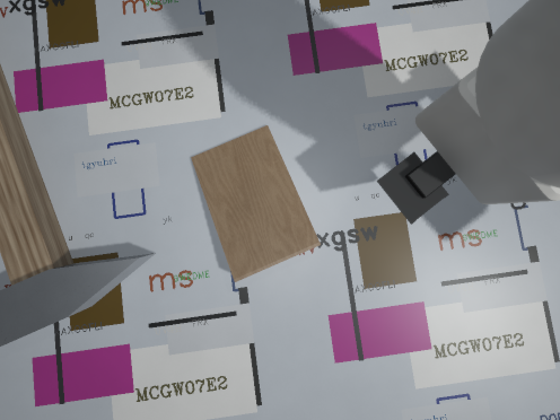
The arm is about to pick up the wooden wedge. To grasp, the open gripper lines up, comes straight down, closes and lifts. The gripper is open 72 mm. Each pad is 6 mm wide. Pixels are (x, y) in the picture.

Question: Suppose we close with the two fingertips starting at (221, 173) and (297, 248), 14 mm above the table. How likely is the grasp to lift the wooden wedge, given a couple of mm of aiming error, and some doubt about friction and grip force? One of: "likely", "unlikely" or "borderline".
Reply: unlikely
